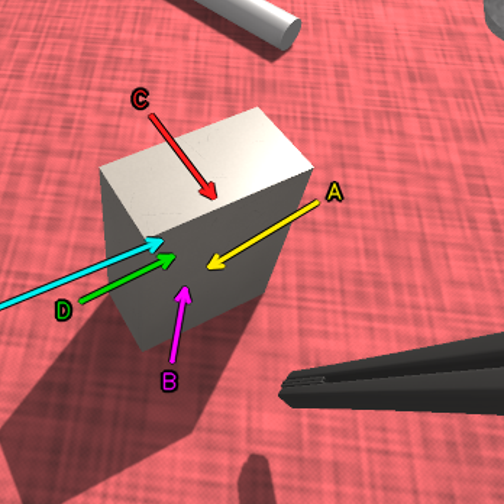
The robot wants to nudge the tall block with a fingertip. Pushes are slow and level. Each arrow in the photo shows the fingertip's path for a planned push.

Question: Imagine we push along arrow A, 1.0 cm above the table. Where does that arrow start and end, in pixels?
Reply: From [317, 202] to [209, 267]

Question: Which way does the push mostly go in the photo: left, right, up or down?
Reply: left

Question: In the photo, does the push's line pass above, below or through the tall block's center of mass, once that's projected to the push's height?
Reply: Through it

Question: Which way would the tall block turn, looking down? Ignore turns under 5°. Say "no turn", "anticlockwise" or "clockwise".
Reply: no turn
